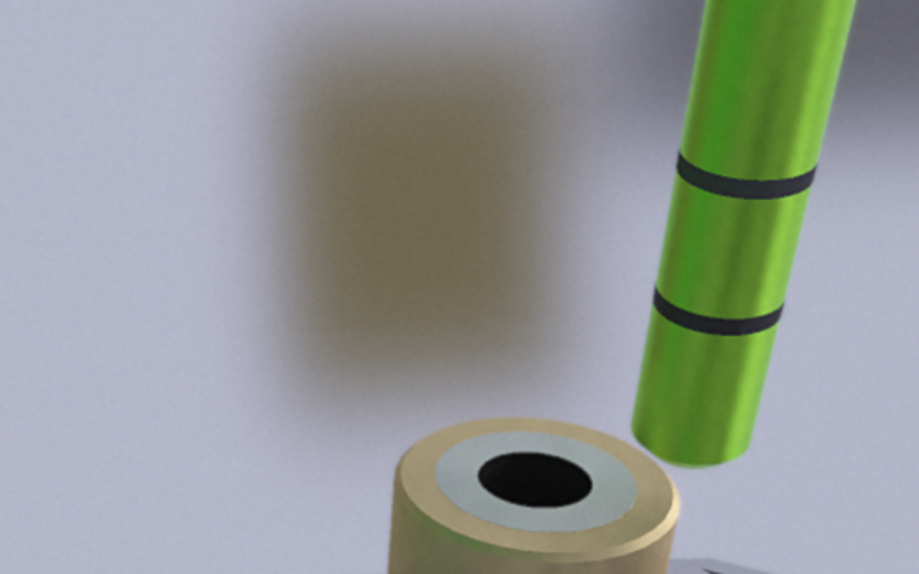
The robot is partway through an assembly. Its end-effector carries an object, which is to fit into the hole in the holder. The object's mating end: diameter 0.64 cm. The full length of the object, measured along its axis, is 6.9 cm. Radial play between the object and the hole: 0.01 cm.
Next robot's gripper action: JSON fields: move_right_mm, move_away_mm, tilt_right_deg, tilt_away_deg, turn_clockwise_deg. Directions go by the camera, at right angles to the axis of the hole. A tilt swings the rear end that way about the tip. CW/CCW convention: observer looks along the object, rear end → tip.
{"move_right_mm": -7.9, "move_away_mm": -0.3, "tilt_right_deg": -1, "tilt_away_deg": 5, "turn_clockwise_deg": 0}
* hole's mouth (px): [534, 479]
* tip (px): [687, 446]
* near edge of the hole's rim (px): [527, 508]
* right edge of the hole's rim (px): [592, 487]
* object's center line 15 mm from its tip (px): [738, 199]
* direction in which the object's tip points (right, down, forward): [0.05, 0.80, 0.59]
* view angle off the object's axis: 57 degrees
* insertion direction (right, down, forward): [0.03, 0.86, 0.52]
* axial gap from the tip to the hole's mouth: 3.3 mm
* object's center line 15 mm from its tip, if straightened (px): [734, 188]
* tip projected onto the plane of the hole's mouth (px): [677, 497]
